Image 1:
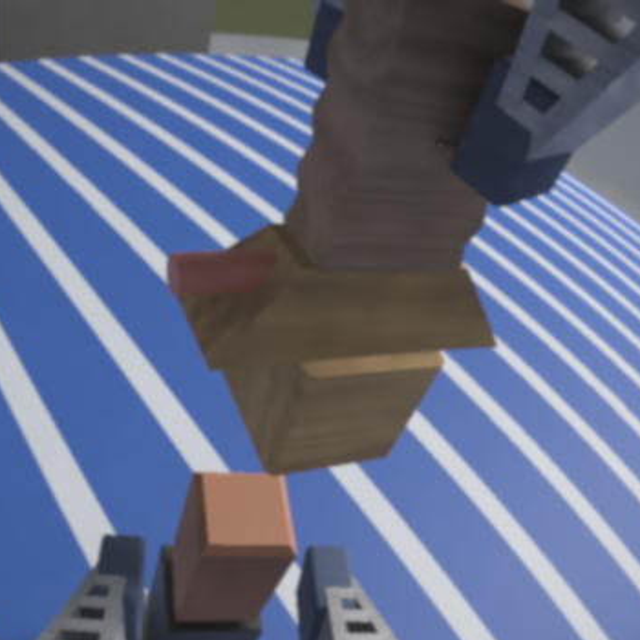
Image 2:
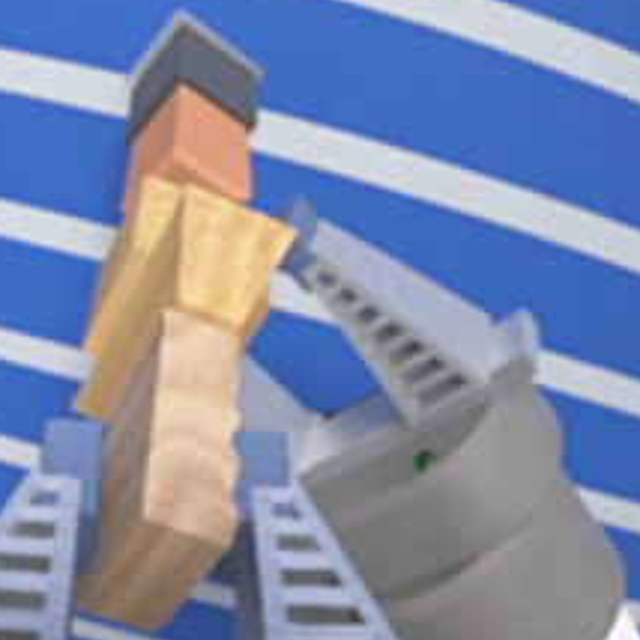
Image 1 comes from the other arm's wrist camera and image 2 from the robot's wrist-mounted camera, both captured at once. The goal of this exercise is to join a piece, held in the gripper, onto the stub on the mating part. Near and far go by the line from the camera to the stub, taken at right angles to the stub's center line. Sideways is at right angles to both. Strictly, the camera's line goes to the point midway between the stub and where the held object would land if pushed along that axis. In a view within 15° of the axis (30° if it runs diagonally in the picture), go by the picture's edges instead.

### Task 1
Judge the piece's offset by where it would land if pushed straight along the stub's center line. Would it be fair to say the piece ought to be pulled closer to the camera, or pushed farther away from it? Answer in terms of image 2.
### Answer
pushed

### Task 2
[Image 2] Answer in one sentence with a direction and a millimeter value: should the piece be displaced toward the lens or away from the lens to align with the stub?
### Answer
It should be displaced 6.1 mm away from the lens.

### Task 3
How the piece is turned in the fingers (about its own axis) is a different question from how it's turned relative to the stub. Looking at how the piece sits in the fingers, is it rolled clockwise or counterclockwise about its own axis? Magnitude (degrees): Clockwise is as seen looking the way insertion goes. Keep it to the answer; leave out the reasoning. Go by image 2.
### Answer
Clockwise, 20°

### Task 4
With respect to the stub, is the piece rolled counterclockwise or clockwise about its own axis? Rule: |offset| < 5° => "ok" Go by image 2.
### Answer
Counterclockwise

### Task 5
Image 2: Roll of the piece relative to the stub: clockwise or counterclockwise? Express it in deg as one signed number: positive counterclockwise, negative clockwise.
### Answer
13
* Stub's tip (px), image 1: (245, 508)
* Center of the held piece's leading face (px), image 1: (304, 412)
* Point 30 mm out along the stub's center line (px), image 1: (286, 410)
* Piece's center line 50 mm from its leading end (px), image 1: (410, 149)
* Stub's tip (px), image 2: (185, 207)
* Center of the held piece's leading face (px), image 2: (181, 250)
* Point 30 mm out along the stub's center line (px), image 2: (179, 290)
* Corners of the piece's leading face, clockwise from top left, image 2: (145, 172), (269, 224), (212, 320), (96, 275)
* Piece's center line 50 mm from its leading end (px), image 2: (163, 448)
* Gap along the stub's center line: 25.8 mm
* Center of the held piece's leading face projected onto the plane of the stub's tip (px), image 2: (186, 181)
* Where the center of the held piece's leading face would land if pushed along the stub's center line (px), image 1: (267, 494)
